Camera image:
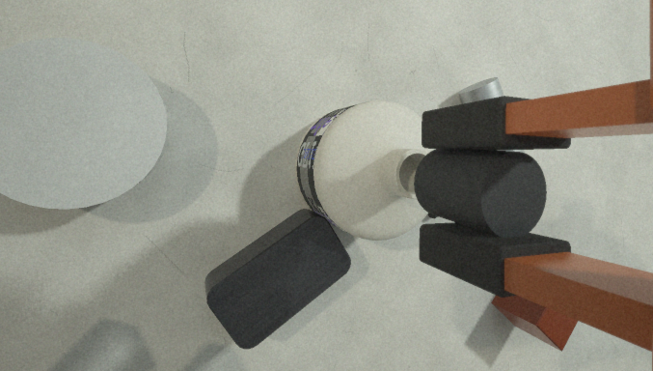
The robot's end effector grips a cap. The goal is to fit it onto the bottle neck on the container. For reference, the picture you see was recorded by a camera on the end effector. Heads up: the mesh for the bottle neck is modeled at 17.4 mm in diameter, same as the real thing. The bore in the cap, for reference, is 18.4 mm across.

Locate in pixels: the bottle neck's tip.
(417, 174)
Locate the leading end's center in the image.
(442, 181)
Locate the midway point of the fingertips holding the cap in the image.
(451, 185)
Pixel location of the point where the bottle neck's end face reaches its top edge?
(420, 148)
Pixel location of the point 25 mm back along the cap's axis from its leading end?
(501, 192)
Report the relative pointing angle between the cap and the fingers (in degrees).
3°
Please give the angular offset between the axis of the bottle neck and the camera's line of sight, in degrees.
31°
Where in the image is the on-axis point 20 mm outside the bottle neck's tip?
(452, 177)
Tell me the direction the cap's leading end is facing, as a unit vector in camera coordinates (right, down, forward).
[-0.44, -0.02, 0.90]
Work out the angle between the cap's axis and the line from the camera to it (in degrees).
36°
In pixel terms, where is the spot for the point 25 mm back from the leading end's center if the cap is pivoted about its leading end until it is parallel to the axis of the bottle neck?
(500, 189)
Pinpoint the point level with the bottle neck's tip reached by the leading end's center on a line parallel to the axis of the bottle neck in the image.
(415, 178)
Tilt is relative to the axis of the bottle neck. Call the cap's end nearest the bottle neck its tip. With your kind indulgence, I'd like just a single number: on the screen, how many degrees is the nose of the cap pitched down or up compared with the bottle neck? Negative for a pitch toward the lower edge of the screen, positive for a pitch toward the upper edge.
+2°
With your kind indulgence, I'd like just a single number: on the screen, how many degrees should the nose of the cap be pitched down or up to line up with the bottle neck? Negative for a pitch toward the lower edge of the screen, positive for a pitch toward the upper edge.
-2°
